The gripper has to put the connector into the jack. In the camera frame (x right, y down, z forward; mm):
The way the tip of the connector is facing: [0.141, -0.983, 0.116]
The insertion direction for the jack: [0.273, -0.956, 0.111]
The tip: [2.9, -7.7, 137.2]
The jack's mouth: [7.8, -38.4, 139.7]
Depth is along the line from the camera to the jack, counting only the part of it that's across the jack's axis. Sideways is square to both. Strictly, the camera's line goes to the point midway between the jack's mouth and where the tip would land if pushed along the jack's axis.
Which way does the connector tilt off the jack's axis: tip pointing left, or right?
Left
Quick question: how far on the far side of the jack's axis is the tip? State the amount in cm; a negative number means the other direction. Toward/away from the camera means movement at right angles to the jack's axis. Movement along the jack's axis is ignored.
+0.09
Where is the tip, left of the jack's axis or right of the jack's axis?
Right
